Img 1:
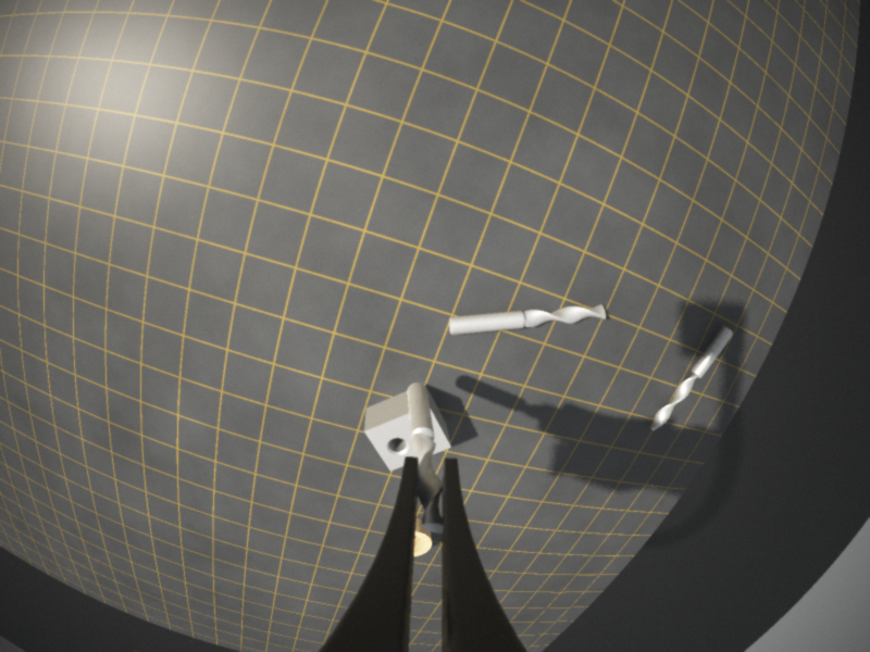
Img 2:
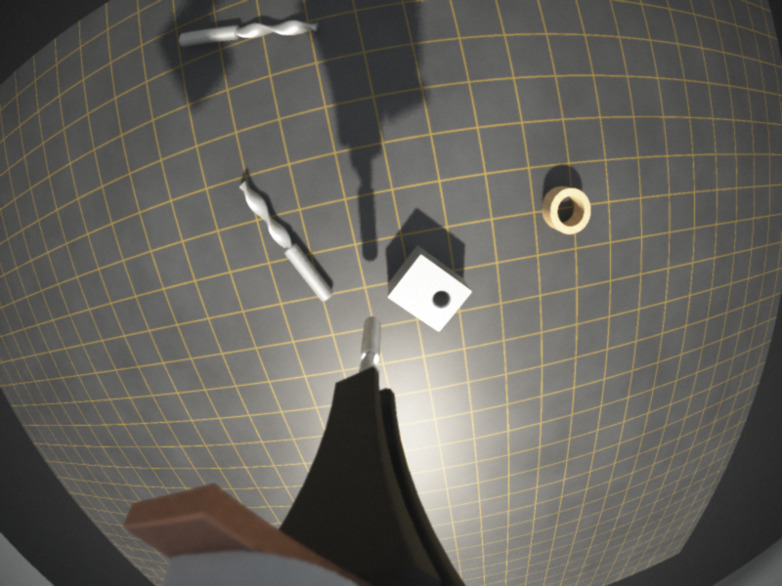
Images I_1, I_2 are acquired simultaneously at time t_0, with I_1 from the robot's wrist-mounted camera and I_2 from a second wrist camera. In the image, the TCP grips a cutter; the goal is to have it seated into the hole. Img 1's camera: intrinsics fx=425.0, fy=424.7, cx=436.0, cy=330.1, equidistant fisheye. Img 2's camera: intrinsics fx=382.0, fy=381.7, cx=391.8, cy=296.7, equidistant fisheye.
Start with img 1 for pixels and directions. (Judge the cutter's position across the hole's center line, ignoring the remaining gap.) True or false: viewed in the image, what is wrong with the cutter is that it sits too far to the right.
True
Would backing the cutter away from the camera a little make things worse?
No
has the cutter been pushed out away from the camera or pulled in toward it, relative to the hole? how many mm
pulled in toward the camera, 37 mm
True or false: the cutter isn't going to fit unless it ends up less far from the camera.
False
